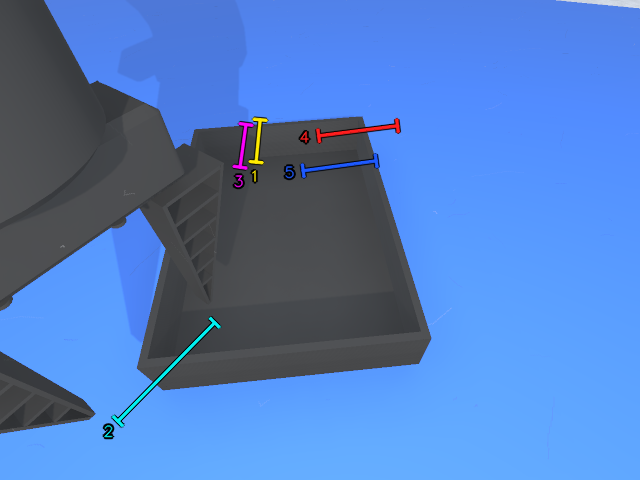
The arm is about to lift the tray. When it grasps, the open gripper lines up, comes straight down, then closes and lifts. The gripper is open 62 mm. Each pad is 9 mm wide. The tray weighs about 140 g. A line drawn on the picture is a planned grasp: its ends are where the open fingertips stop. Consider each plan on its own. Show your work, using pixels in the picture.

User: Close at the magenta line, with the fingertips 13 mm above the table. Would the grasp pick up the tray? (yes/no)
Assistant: Open fingertips: (245, 124) and (240, 167)
Way in: clear.
The fingers overlap it by 20 mm from their tips.
Width at the pads: 4 mm
Once gripped, the pads press on it head-on.
Weight: about 140 g
Center of mass: (285, 230), 101 mm horizontally from the middle of where it's gripped
The pads can hold that.
Answer: yes

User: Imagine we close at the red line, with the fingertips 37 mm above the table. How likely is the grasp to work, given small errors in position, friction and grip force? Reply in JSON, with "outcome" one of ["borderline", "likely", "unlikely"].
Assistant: Open fingertips: (318, 135) and (397, 125)
Way in: clear.
Between the pads: nothing. They close 4 mm short of it.
Answer: {"outcome": "unlikely"}
